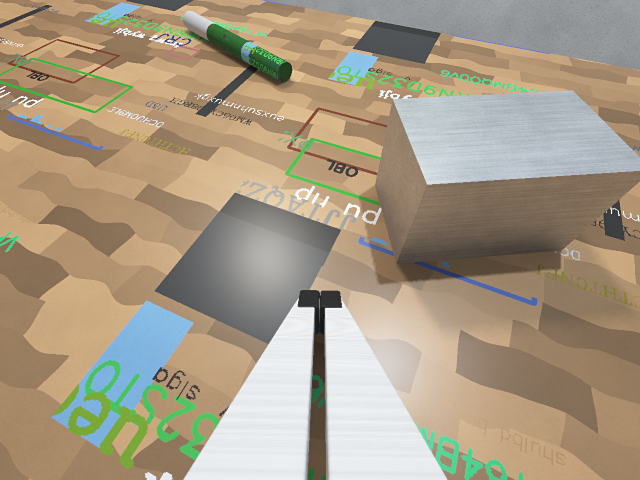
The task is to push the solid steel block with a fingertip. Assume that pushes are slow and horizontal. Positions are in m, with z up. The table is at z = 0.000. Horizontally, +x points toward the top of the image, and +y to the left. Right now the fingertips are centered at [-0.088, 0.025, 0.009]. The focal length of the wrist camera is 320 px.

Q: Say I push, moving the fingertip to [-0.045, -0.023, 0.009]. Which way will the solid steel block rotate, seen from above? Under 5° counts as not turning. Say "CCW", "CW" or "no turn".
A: no turn
